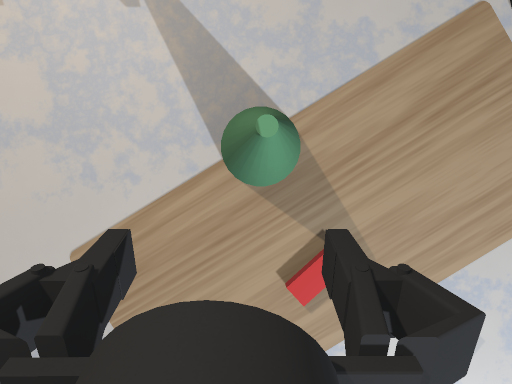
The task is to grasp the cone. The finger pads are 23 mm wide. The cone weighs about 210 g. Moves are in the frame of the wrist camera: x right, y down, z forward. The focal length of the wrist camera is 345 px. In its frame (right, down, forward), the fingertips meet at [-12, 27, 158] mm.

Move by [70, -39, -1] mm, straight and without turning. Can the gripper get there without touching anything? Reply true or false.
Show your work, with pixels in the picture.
Path of the gripper's tip: [229, 251] to [382, 165]
Height above the table: 170 mm to 170 mm
Nothing is in the way.
Answer: true
